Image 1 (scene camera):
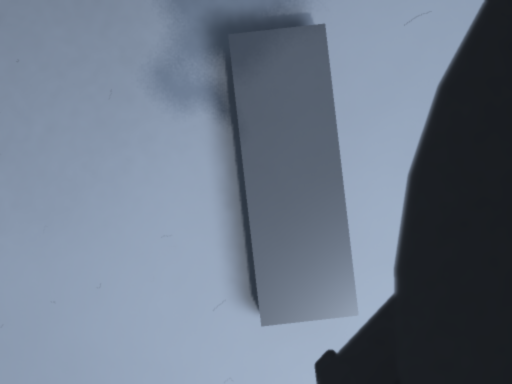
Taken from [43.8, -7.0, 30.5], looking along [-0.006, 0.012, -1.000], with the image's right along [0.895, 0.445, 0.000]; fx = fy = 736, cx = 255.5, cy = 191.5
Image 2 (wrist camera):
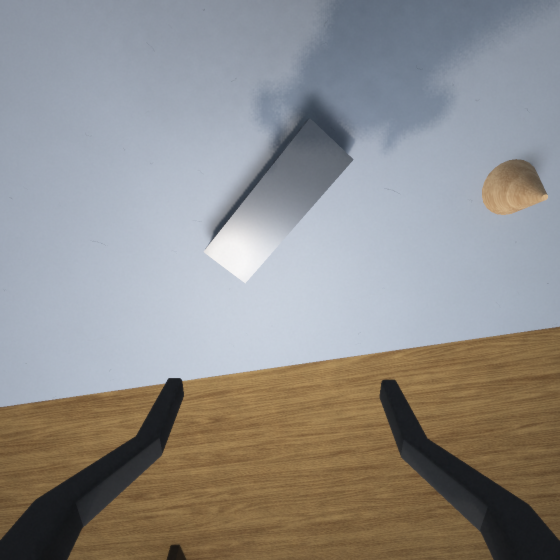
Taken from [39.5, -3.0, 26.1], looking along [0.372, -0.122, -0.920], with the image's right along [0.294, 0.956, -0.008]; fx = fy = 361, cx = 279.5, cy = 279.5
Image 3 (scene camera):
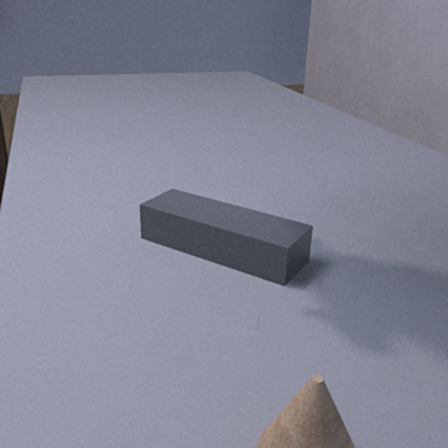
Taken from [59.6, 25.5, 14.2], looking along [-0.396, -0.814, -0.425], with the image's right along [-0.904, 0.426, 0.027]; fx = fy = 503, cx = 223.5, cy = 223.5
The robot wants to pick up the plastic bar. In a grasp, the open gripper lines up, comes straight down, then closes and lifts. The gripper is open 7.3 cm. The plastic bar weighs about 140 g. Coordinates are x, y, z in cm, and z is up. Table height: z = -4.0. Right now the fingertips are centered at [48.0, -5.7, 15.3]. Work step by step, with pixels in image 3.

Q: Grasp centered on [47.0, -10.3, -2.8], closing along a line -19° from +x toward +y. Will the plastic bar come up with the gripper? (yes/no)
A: Open fingertips: [126, 215] and [215, 213]
Their height above the table: 1.2 cm
Way in: clear.
The fingers overlap it by 1.8 cm from their tips.
They meet a corner or a slope.
That's too steep for friction to hold.
Answer: no
